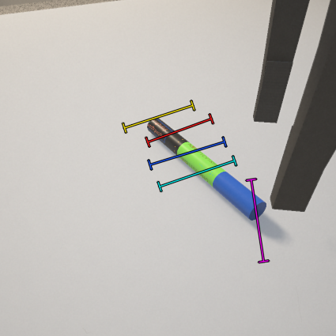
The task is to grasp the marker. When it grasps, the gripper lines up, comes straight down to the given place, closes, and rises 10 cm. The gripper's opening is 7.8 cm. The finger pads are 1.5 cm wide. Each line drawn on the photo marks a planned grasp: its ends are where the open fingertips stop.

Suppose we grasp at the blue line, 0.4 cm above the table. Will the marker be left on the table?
No.
